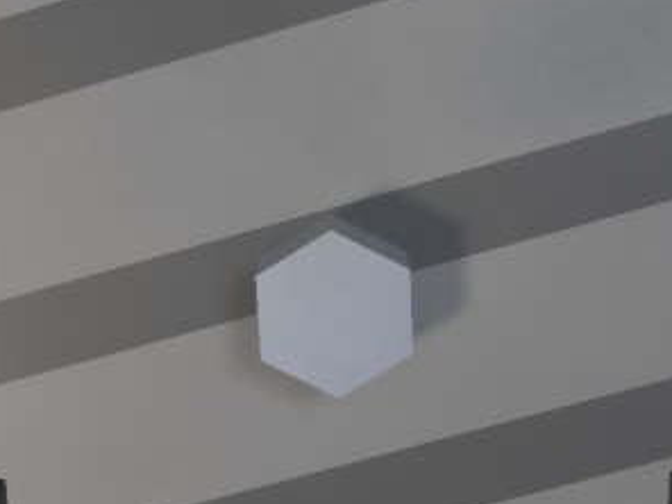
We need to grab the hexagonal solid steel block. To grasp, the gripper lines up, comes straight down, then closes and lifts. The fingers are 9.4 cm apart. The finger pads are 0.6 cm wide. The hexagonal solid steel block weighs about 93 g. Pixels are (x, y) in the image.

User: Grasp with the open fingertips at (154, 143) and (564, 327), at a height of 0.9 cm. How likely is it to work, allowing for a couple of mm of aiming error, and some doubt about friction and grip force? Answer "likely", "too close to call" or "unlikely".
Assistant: too close to call
